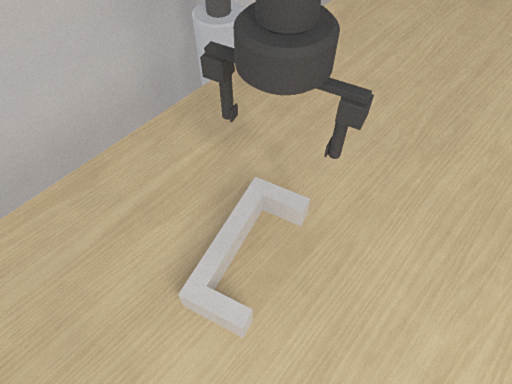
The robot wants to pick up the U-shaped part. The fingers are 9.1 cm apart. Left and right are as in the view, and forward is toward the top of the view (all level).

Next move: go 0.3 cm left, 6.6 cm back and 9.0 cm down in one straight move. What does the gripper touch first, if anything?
The U-shaped part
